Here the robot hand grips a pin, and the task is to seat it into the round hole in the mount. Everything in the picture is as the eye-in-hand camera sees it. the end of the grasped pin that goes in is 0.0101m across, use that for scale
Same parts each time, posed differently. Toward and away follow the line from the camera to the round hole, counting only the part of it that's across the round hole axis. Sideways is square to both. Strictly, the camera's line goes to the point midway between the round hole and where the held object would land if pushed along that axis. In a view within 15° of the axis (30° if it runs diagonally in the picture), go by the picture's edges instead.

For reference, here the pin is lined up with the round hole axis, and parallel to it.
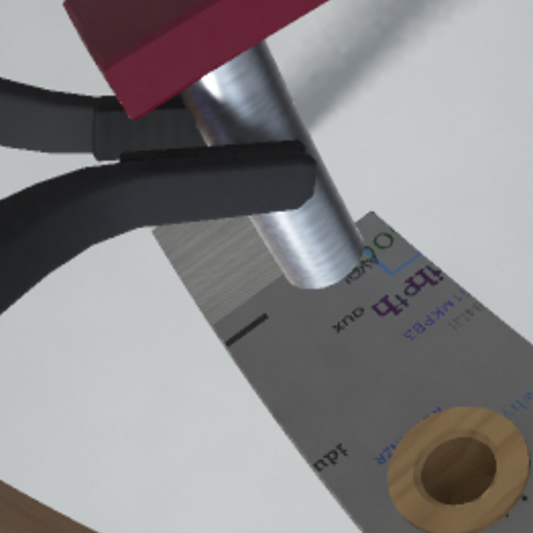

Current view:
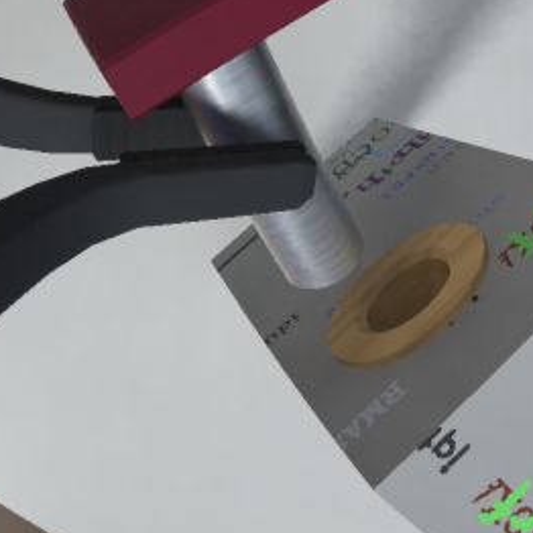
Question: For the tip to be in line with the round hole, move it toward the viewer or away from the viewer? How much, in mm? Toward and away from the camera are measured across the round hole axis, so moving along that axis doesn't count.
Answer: away, 0.5 mm

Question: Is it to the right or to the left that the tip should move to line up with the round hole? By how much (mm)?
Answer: right, 4.7 mm

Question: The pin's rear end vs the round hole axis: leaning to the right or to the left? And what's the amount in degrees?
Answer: right, 8°
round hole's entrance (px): (402, 289)
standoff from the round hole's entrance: 10.1 mm

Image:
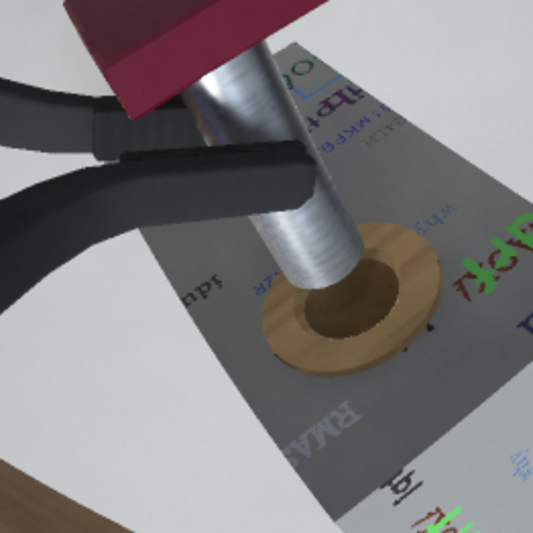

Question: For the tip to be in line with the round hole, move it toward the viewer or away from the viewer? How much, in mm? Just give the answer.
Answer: away, 0.2 mm

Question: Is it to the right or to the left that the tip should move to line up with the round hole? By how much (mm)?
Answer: right, 0.4 mm

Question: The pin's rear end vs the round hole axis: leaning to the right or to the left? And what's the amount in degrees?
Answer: 0°
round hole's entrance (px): (348, 292)
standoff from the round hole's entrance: 7.0 mm

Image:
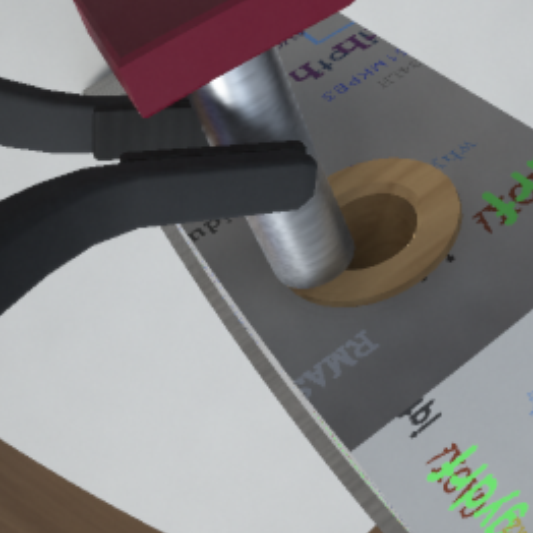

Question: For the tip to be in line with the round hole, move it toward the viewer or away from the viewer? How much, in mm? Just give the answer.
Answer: away, 1.4 mm

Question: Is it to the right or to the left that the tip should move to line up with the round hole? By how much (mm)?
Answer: right, 7.1 mm

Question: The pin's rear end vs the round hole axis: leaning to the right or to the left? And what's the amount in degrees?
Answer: right, 2°
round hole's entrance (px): (364, 224)
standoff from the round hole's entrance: 0.4 mm

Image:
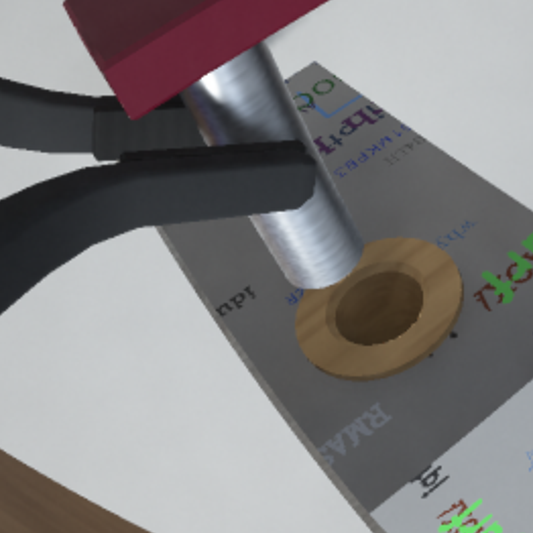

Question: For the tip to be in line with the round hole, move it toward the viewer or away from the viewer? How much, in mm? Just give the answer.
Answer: away, 4.3 mm

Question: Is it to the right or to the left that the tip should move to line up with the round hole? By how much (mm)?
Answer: right, 2.8 mm

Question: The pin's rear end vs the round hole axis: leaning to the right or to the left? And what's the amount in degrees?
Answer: 0°
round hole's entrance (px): (376, 302)
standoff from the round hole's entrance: 14.9 mm

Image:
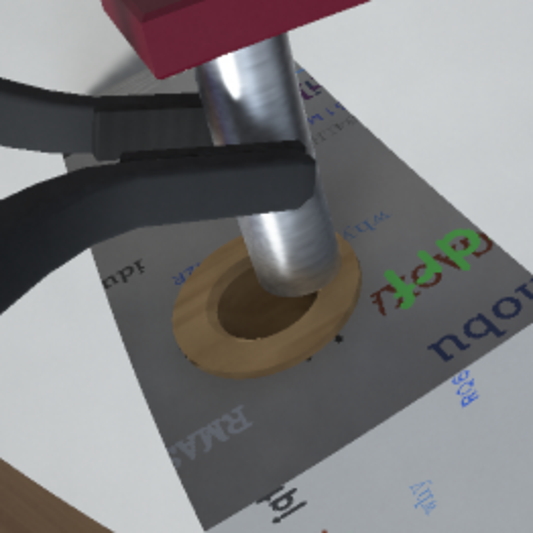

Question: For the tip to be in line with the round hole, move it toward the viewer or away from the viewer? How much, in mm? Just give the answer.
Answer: 0.0 mm

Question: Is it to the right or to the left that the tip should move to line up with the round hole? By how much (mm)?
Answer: left, 5.1 mm

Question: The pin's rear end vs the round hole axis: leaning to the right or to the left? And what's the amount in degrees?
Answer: right, 7°
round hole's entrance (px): (262, 292)
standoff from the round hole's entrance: 0.8 mm

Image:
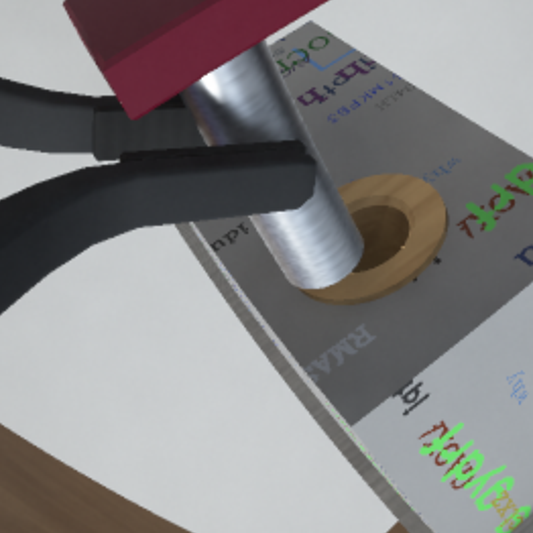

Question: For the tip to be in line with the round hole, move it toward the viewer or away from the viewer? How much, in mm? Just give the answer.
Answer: away, 12.9 mm

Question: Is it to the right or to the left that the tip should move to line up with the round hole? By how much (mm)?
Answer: right, 5.9 mm

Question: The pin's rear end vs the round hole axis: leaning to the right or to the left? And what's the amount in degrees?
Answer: 0°
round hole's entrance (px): (363, 232)
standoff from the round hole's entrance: 10.6 mm

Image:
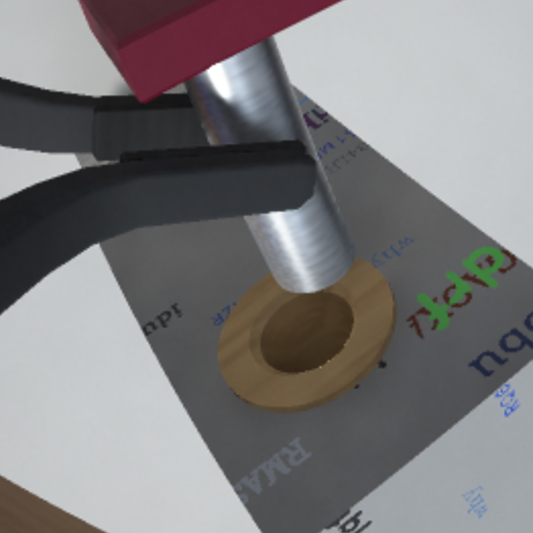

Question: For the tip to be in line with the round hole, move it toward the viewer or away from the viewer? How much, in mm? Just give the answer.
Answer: 0.0 mm

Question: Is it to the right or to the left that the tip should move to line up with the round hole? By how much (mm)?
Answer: left, 5.3 mm

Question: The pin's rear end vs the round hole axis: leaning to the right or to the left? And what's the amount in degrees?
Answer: right, 5°
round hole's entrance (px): (302, 325)
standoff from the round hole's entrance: 7.6 mm
